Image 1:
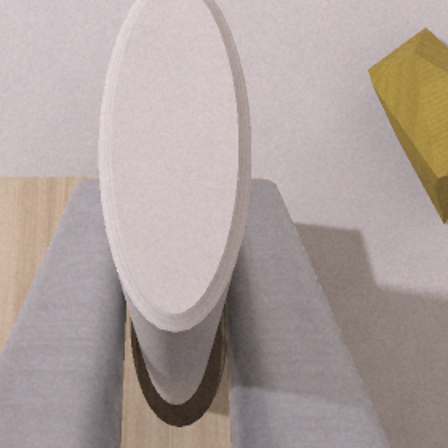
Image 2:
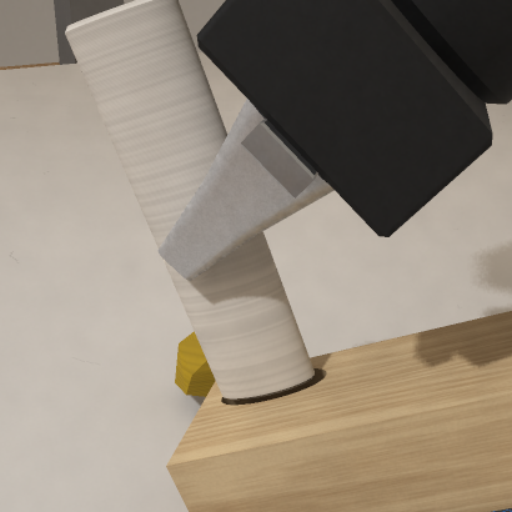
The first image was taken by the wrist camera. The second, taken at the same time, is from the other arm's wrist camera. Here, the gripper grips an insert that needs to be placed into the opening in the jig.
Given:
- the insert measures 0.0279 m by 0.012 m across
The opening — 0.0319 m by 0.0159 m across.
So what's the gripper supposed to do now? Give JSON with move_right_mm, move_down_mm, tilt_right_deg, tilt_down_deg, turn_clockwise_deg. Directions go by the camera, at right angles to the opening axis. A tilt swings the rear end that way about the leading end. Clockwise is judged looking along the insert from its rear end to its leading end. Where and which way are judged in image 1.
{"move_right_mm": 0.5, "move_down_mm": 1.0, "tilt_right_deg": 0, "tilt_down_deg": 0, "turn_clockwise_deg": 0}
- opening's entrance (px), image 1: (179, 314)
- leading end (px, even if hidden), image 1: (176, 307)
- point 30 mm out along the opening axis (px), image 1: (180, 284)
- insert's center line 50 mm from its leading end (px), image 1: (175, 251)
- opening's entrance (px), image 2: (273, 386)
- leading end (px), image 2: (269, 387)
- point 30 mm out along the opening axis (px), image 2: (234, 289)
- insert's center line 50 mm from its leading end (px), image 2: (201, 218)
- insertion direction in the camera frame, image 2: [0.29, 0.86, 0.42]
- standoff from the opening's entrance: 0.2 mm
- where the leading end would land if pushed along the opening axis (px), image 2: (269, 388)
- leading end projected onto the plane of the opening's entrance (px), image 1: (176, 308)
